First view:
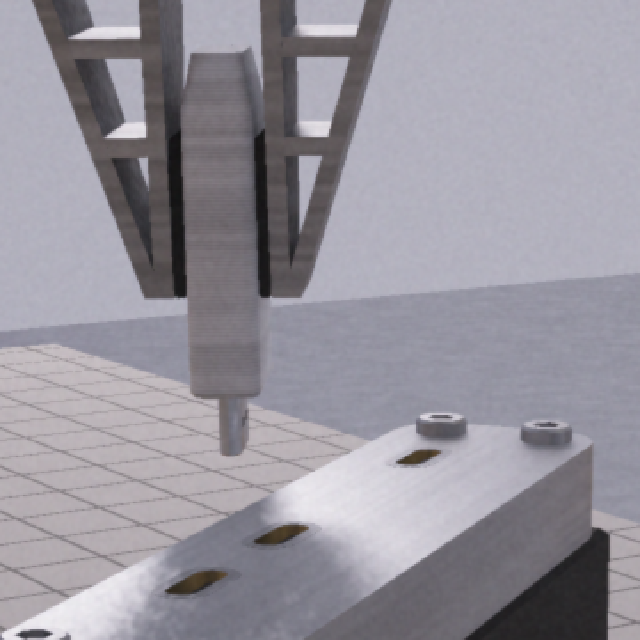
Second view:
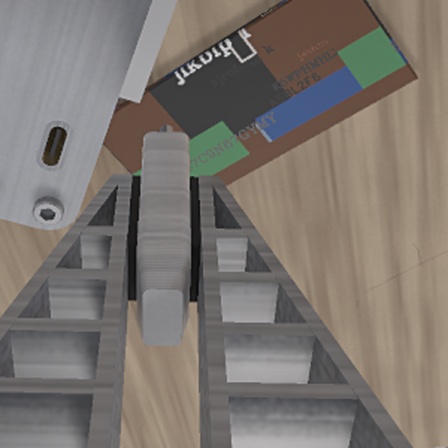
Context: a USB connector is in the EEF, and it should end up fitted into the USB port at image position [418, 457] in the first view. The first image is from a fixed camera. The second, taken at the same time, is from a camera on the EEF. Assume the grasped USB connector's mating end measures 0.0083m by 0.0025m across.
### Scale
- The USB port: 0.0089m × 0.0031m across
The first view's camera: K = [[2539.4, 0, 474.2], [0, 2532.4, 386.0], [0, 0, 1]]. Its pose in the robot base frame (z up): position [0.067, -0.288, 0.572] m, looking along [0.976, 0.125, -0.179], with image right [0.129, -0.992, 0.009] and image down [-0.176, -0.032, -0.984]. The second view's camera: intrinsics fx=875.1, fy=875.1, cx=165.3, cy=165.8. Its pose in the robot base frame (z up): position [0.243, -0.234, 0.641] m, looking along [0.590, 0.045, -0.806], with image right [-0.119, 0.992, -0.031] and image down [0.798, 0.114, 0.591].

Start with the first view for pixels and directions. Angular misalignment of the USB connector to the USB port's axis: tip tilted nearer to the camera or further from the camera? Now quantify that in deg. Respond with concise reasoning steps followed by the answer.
Tip at (234, 447)
30 mm back along its center line: (225, 172)
If it were straight, that would be at (232, 171)
The difference has a component of 1.0 px nearer to the camera
At about 0.97 px/mm, that's 1.0 / 0.97 = 1.0 mm
Its tail end leans asin(1.0 / 30) = 2° that way, so its tip points further from the camera
Final answer: further, 2 degrees
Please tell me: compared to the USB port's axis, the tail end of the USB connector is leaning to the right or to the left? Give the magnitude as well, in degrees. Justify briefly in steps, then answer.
Tip at (234, 447)
30 mm back along its center line: (225, 172)
If it were straight, that would be at (232, 171)
The difference has a component of 6.3 px to the left
At about 9.47 px/mm, that's 6.3 / 9.47 = 0.7 mm
Its tail end leans asin(0.7 / 30) = 1° that way, so its tip points to the right
Final answer: left, 1 degree
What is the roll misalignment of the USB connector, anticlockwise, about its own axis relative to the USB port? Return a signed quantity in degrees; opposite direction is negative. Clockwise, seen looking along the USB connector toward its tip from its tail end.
17
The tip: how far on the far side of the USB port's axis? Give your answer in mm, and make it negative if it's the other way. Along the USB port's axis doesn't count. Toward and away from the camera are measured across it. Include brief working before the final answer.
The first view: tip at (234, 447), USB port at (418, 457)
The second view: tip at (166, 144), USB port at (54, 146)
Let g be the gap along the axis, d the offset away from the first view's camera, and s the offset to the right in the first view
s ≈ -20.0 mm
In the first view it looks 1.0 mm out along the axis: 0.98 g + 0.21 d + 0.01 s = 1.0
In the second view it looks -4.8 mm out along the axis: 0.59 g + 0.77 d + 0.26 s = -4.8
Solving: g = 1.3 mm, d = -0.5 mm
Final answer: -0.5
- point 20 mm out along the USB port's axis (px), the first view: (419, 276)
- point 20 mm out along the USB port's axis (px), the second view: (37, 218)
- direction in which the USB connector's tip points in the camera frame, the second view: [0.01, -0.56, 0.83]
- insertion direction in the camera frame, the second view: [0.03, -0.59, 0.81]
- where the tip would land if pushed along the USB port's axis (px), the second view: (166, 140)
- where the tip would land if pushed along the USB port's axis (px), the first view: (234, 459)
